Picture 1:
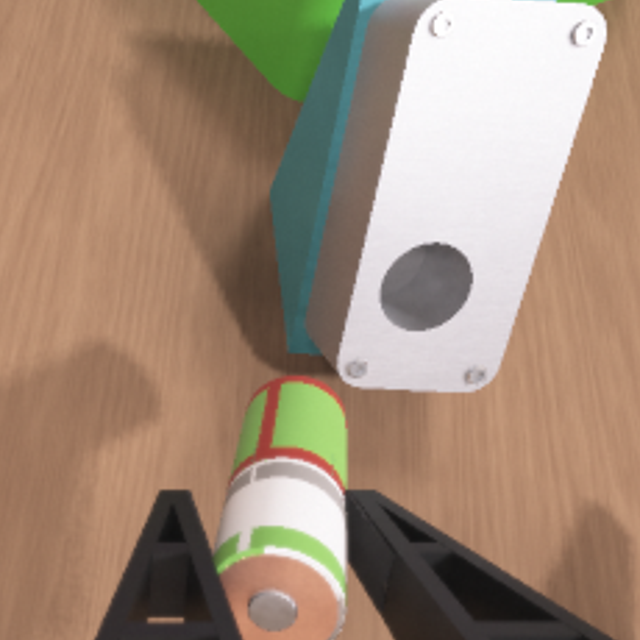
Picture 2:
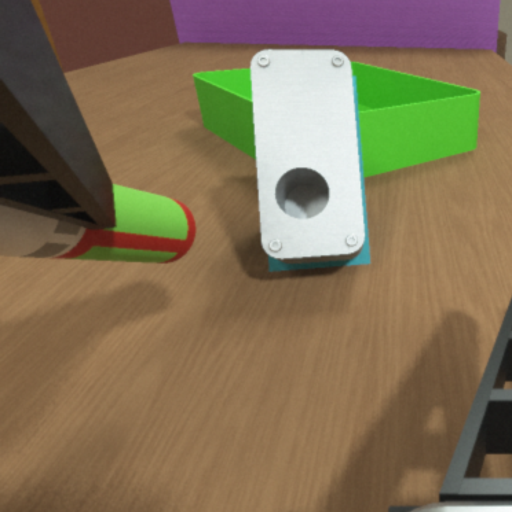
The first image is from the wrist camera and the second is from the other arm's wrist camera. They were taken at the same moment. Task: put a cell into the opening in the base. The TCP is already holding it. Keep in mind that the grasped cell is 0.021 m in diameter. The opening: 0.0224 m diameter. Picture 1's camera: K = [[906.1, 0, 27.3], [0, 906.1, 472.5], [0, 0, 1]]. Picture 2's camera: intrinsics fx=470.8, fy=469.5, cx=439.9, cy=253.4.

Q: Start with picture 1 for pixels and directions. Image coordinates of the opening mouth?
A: [425, 288]
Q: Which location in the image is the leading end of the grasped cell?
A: [294, 420]
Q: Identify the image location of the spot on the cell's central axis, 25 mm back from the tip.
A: [288, 472]
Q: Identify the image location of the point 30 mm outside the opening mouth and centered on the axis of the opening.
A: [479, 329]
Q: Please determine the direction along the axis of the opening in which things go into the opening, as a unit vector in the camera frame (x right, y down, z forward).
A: [0.00, -0.48, 0.88]
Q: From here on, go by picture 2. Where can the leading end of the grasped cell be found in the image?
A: [166, 230]
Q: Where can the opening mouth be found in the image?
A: [302, 193]
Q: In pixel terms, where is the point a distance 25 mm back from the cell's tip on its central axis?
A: [101, 221]
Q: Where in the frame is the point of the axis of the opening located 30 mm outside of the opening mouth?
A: [293, 174]
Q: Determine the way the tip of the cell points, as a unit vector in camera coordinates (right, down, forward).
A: [0.11, 0.05, 0.99]
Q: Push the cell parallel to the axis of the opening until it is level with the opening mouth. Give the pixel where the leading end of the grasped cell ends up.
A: [204, 244]
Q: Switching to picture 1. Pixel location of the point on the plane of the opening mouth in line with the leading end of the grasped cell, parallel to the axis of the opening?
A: [253, 353]
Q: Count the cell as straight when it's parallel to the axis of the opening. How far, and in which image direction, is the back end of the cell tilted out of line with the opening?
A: 17° to the left
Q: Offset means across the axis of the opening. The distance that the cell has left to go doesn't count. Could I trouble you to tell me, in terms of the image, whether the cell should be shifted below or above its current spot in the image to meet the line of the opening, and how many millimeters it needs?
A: Above, 17.0 mm
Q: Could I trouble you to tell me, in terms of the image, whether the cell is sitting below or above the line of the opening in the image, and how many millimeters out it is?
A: Below, 17.0 mm
